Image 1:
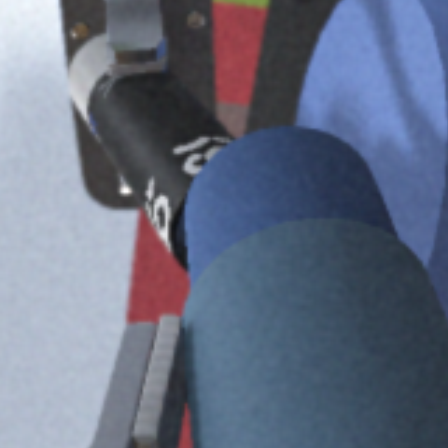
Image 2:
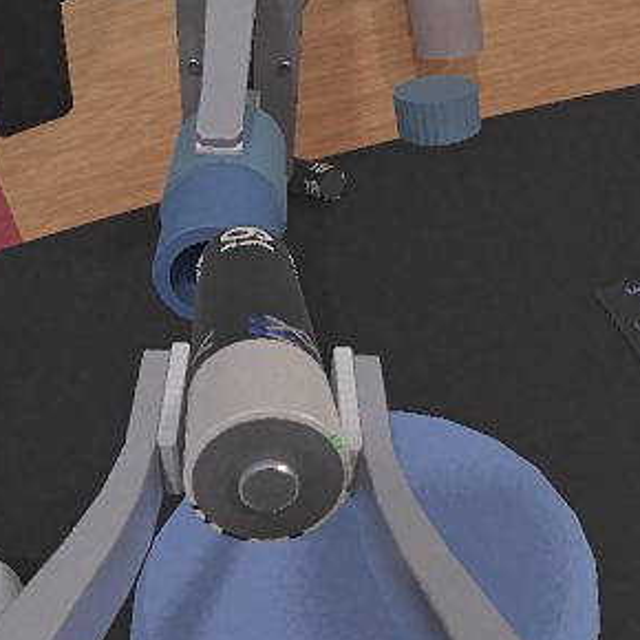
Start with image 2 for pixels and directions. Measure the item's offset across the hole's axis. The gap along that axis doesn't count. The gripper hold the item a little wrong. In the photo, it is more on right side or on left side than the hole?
Right side

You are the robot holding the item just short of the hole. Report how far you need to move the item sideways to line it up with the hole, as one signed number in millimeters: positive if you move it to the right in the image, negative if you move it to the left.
-5.6 mm

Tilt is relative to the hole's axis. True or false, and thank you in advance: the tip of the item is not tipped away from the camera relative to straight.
False

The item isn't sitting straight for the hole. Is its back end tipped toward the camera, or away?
Toward

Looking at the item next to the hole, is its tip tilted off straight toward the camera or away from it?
Its tip is tilted off away from the camera.

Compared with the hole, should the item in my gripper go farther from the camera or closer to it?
It should go farther from the camera.

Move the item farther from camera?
Yes

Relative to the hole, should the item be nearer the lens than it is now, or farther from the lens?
Farther

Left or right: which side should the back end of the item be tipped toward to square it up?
Left

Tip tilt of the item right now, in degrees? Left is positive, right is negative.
+3°
